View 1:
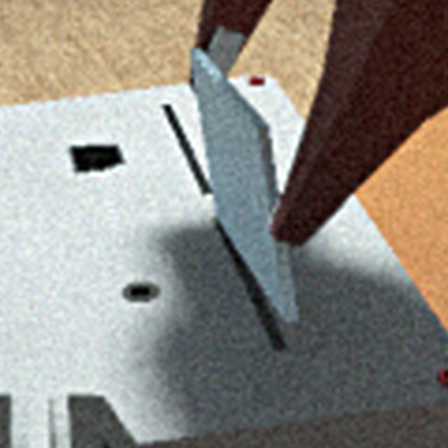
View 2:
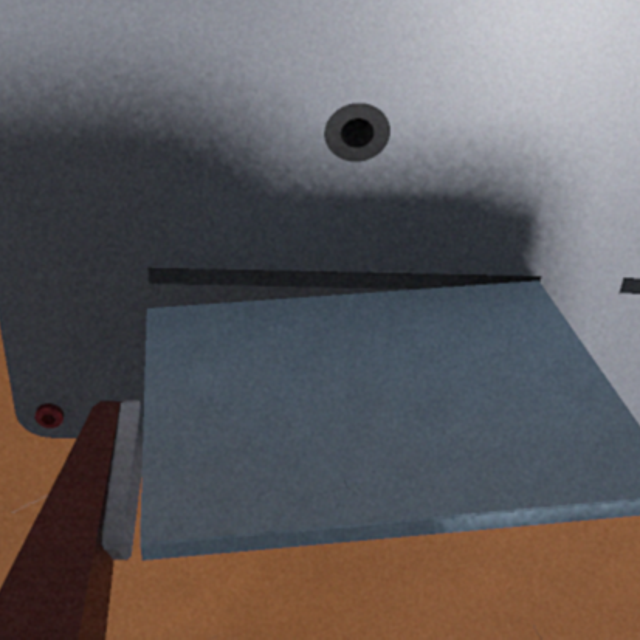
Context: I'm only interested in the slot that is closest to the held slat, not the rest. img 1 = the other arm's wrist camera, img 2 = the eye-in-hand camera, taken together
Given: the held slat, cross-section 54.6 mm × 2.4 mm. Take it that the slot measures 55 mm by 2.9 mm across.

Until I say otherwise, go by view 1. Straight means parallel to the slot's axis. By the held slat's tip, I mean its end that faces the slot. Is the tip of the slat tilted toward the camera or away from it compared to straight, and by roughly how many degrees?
Toward the camera, 4°
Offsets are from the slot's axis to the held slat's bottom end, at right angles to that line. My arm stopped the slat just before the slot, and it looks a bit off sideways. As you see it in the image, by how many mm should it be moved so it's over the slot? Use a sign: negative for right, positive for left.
+1.3 mm
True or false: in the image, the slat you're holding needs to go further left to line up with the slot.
True
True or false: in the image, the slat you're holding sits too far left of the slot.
False
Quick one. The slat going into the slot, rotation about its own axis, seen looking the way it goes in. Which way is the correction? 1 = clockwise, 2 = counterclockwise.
1
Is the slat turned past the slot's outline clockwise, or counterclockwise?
counterclockwise
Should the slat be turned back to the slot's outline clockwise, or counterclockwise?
clockwise
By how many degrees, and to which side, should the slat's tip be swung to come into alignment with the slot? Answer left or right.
7 degrees, left
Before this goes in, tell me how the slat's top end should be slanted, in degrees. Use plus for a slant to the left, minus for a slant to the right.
-7°
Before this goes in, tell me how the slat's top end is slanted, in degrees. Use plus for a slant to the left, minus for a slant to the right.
+7°
